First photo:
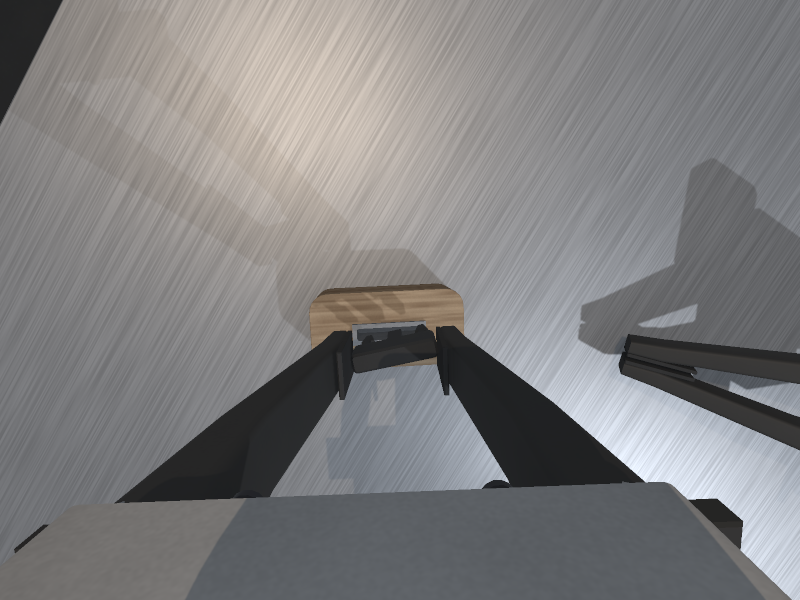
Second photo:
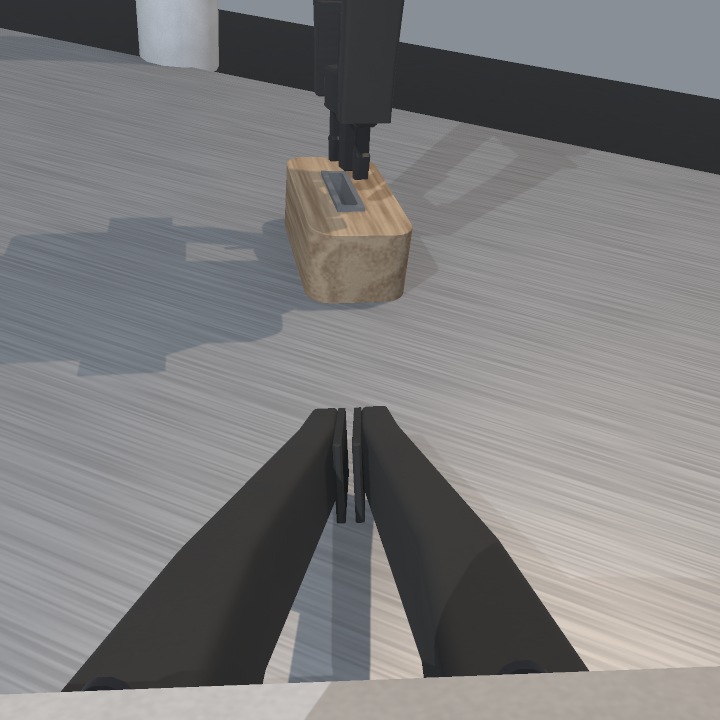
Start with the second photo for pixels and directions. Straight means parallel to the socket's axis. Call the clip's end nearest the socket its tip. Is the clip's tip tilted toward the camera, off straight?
Yes.

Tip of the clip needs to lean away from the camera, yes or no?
Yes

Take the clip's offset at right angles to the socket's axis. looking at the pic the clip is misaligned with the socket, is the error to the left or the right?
to the right

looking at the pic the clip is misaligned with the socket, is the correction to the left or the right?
to the left

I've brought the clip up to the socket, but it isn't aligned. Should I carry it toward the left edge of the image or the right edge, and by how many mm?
The left edge, 1 mm

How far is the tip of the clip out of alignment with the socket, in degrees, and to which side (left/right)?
3 degrees, right

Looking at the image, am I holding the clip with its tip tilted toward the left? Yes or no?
No

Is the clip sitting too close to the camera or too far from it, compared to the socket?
Too close

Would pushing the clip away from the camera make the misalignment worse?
No
